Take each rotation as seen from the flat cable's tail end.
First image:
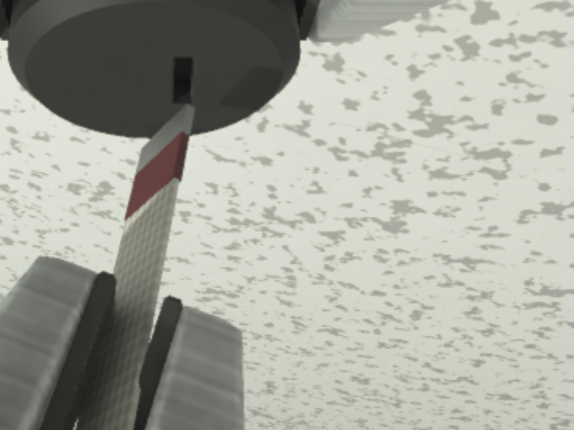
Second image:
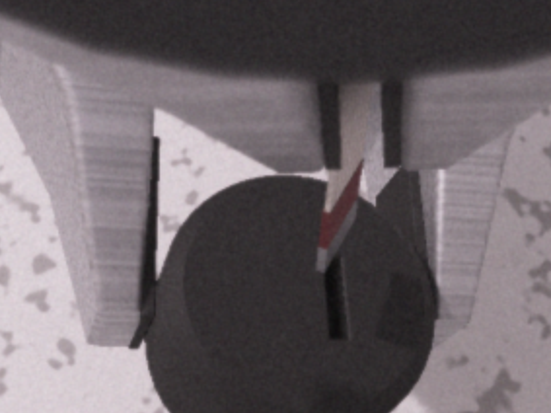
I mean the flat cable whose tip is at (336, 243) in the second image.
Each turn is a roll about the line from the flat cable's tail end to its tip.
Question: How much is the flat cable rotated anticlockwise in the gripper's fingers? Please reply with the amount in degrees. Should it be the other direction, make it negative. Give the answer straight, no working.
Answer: -22.8
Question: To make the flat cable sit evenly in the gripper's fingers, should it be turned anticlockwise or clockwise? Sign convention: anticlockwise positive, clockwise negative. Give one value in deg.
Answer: 22.8
